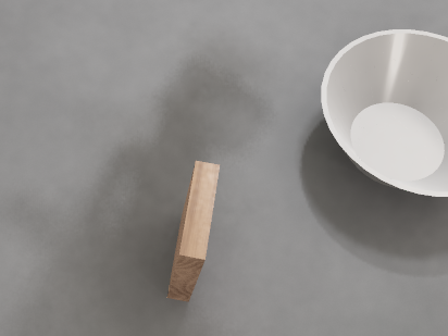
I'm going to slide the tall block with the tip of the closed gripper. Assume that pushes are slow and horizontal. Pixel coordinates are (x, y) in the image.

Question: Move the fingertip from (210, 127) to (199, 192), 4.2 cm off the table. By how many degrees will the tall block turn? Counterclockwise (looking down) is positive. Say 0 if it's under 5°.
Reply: 0
